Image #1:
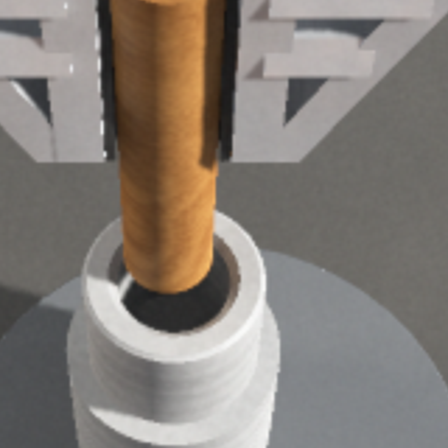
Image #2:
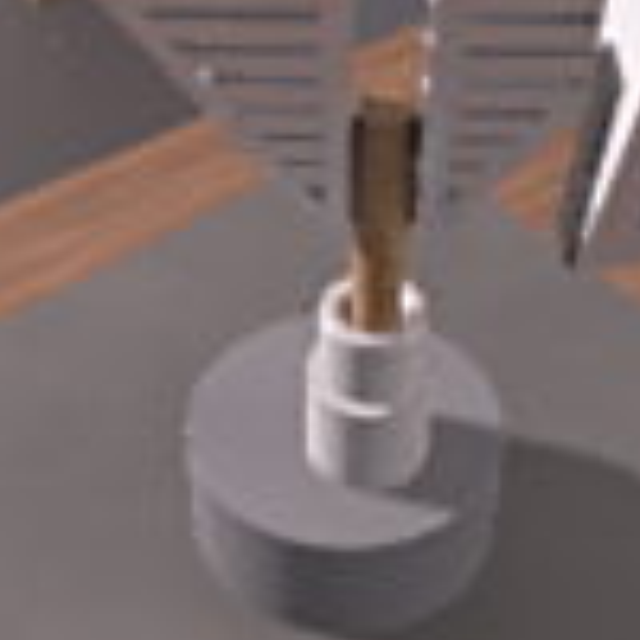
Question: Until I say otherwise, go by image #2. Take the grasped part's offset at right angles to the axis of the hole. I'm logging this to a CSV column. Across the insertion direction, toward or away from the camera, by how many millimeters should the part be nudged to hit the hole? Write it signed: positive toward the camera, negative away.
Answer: -2.2
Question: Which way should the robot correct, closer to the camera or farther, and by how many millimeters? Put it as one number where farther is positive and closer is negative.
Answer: +2.2 mm
